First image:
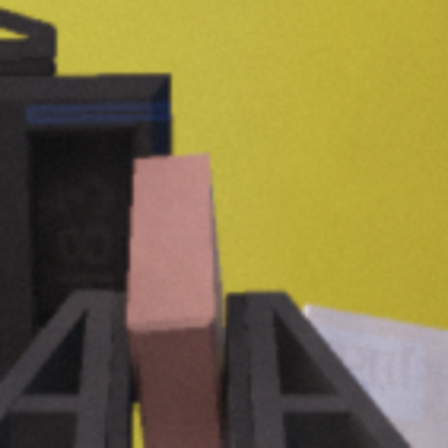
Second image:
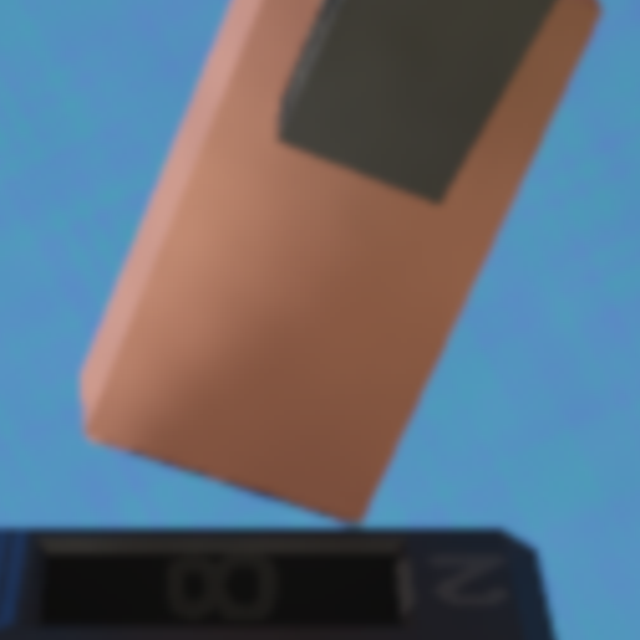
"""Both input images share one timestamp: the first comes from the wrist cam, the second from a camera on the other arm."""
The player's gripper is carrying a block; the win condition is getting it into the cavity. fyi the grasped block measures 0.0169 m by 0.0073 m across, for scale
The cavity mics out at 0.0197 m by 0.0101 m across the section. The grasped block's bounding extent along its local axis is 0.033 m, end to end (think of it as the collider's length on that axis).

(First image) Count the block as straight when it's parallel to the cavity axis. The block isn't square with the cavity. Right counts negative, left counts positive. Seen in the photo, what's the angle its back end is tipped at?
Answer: 3°
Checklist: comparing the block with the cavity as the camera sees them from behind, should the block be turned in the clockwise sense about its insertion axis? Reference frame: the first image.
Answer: Yes
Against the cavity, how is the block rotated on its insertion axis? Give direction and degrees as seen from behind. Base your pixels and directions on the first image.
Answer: Anticlockwise 5°
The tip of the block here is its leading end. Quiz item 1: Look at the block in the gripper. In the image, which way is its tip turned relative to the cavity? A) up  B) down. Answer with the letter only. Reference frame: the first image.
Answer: A
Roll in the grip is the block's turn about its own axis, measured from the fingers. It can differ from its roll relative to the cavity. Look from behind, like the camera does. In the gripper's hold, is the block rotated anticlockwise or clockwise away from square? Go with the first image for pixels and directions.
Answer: It's rotated anticlockwise by 6 degrees.
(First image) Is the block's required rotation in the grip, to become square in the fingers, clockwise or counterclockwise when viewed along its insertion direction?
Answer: Clockwise
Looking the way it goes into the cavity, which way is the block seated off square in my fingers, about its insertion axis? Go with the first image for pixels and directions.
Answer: Counterclockwise
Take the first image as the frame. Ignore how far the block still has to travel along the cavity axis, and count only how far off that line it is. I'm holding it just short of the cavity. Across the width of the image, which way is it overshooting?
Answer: To the right.
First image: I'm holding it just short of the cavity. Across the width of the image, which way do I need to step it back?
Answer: To the left.
